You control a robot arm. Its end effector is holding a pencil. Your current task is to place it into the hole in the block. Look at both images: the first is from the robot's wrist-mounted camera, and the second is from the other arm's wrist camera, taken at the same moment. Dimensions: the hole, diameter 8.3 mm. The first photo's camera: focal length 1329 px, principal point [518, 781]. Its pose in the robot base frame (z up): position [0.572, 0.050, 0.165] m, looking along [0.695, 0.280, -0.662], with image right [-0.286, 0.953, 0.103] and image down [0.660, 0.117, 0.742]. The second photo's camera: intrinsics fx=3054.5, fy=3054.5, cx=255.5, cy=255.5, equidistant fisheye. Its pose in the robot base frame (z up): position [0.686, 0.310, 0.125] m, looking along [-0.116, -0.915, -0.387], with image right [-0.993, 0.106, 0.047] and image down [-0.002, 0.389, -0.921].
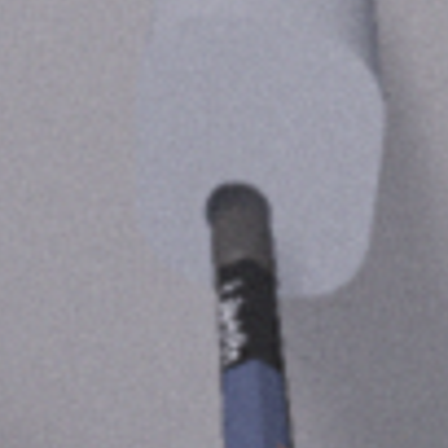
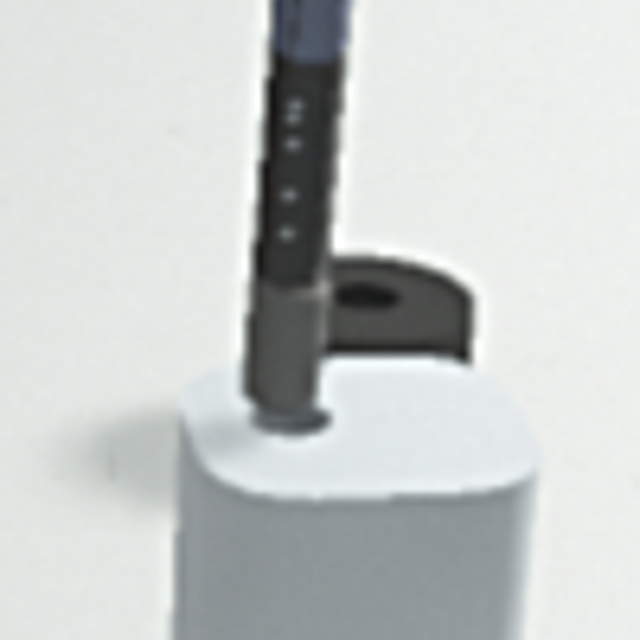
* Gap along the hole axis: 2.1 mm
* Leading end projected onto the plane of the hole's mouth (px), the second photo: [277, 420]
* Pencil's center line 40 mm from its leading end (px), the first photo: [255, 413]
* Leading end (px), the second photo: [278, 400]
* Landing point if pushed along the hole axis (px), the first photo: [242, 225]
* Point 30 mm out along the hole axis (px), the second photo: [306, 116]
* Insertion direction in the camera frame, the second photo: [-0.05, 0.92, 0.39]
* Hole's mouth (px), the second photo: [289, 417]
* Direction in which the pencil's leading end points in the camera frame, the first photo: [-0.17, -0.74, 0.65]
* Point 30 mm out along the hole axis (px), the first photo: [229, 342]
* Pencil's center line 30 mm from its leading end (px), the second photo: [303, 105]
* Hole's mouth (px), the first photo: [239, 215]
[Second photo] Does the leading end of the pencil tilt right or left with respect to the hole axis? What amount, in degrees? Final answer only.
Left, 1°
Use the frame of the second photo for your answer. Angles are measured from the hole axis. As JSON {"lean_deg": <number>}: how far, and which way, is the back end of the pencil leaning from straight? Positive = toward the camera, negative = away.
{"lean_deg": 4}
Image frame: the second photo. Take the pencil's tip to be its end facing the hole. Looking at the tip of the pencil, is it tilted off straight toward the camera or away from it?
Away
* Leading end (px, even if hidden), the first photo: [241, 233]
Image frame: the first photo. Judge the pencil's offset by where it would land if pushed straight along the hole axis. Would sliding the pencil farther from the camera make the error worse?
Yes
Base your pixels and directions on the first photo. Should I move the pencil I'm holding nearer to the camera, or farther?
I should move it nearer.
